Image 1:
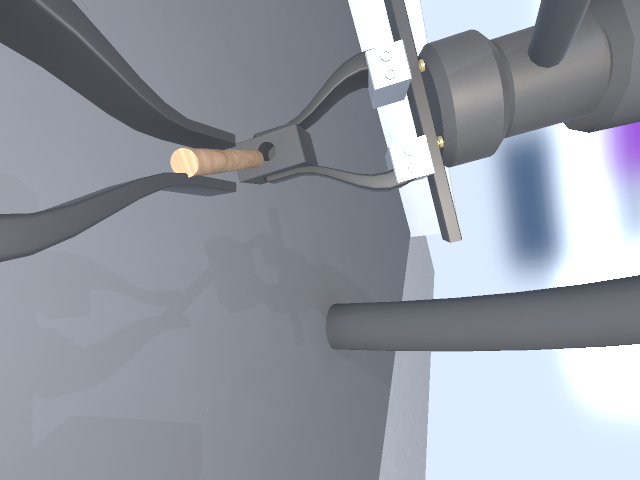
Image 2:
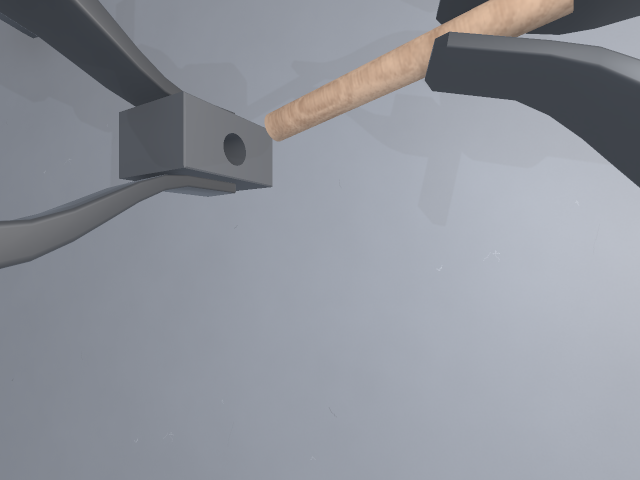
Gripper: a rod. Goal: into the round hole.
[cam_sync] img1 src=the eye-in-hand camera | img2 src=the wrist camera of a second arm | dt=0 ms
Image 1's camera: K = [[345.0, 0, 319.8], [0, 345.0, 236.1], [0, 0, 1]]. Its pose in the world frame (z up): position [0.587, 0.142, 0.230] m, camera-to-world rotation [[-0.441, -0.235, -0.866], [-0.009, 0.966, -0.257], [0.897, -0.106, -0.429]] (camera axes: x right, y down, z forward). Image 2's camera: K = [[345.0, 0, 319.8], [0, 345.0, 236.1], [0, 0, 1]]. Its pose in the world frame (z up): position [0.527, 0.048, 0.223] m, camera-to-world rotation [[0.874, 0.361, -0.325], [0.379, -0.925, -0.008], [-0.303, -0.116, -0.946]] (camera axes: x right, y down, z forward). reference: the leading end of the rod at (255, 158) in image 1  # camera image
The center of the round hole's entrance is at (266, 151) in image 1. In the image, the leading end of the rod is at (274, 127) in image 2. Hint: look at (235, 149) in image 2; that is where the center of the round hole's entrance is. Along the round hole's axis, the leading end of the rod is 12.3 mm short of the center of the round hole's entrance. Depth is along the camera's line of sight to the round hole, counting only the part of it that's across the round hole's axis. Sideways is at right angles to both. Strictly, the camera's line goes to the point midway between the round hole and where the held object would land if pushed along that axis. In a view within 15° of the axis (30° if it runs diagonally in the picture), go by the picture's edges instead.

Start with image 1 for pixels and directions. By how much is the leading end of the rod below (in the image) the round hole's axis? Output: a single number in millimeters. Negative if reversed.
4.8

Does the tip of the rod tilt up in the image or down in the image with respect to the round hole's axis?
up

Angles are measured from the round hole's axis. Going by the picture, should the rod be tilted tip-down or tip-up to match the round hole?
tip-down

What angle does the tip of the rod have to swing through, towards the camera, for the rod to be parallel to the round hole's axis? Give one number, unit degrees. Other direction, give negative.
9.3

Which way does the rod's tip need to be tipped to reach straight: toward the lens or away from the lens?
Toward the lens, by 9.3°.
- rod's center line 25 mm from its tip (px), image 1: (235, 160)
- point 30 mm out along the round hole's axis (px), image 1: (237, 140)
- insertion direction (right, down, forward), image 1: [0.23, -0.10, 0.97]
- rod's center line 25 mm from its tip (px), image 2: (356, 88)
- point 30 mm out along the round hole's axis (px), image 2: (330, 131)
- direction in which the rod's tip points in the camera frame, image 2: [-0.81, 0.18, 0.55]
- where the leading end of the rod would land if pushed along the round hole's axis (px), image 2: (239, 135)
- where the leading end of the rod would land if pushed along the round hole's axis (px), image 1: (265, 161)
